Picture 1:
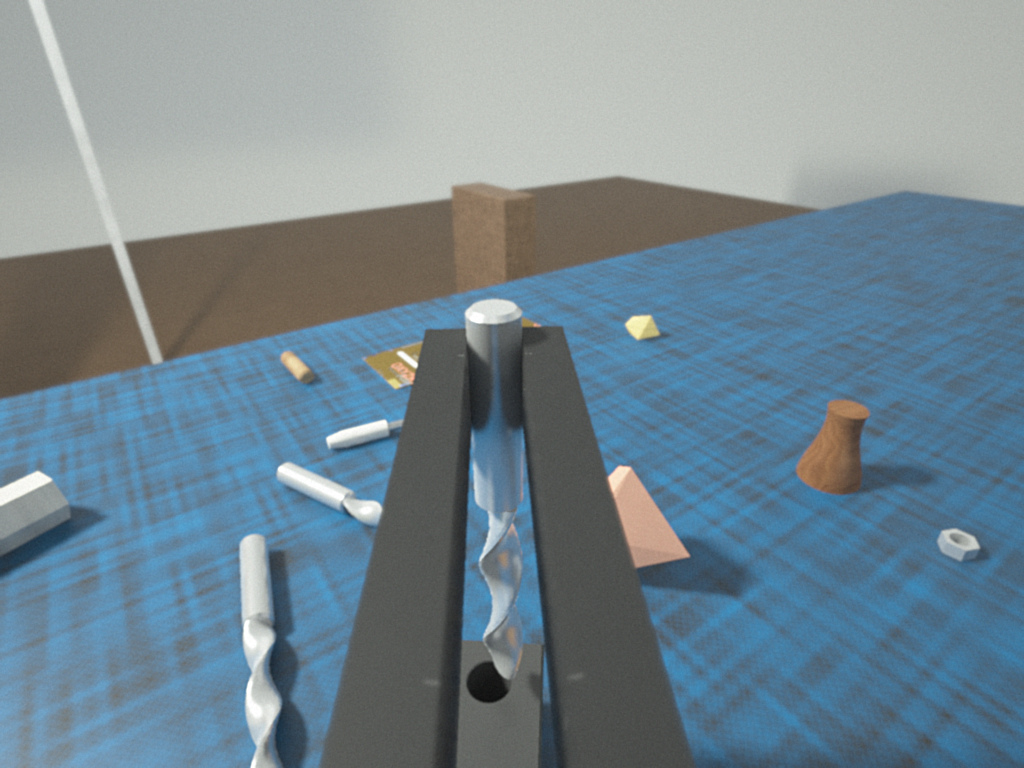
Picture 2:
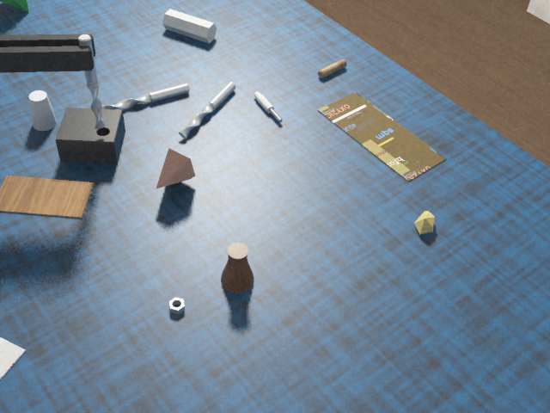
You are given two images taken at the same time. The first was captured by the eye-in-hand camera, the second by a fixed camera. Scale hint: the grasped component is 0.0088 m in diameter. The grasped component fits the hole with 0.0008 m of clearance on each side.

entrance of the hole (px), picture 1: (489, 680)
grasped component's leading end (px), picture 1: (503, 663)
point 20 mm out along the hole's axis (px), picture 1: (486, 621)
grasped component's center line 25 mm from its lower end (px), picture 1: (501, 582)
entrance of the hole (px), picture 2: (103, 131)
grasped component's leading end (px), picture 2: (99, 126)
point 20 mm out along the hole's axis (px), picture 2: (99, 112)
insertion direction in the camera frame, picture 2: [-0.05, 0.69, 0.72]
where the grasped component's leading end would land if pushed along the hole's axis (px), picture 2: (101, 134)
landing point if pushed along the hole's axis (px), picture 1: (504, 685)

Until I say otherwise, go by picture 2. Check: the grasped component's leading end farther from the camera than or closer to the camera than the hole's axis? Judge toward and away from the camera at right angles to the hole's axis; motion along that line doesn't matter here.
closer

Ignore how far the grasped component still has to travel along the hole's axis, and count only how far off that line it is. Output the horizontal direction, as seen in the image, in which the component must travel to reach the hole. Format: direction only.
right

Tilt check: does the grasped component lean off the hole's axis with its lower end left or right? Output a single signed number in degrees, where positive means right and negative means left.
0

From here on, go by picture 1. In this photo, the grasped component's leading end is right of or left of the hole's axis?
right

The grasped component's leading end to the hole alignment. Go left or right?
left
